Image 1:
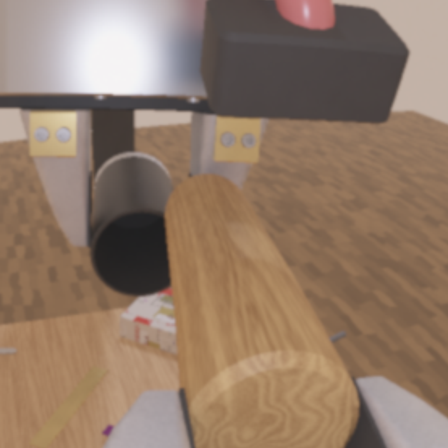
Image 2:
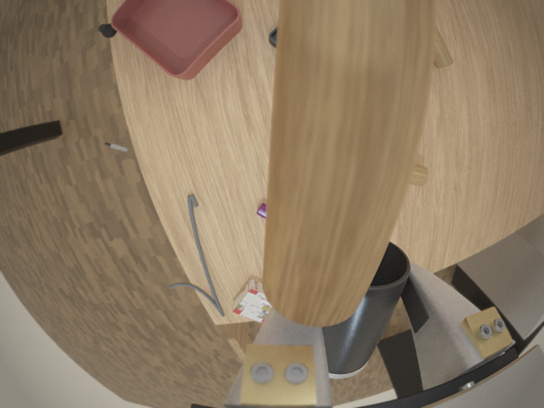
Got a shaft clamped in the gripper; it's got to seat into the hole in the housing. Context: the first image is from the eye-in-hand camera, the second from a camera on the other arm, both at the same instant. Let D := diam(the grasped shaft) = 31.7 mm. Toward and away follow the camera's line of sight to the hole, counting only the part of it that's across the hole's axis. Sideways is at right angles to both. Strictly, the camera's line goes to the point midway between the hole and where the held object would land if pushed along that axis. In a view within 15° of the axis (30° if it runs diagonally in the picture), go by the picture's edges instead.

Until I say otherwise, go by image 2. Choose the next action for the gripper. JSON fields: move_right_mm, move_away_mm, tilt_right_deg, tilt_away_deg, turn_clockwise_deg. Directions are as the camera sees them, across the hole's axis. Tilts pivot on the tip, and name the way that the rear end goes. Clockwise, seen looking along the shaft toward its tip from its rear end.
{"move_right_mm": 16.2, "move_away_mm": 26.7, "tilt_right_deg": -6, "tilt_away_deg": 5, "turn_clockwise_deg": 0}
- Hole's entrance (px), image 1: (140, 255)
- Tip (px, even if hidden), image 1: (206, 213)
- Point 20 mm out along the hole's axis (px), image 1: (143, 281)
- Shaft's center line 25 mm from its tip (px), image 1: (213, 234)
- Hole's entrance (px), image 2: (364, 256)
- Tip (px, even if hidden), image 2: (312, 287)
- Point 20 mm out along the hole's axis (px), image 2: (373, 211)
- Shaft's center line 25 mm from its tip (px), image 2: (328, 222)
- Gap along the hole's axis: 2.1 mm
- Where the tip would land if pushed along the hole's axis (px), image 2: (312, 292)
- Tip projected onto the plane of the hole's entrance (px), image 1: (205, 210)
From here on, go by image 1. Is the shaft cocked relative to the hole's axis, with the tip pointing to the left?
No
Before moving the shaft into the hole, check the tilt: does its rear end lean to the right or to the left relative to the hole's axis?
Left
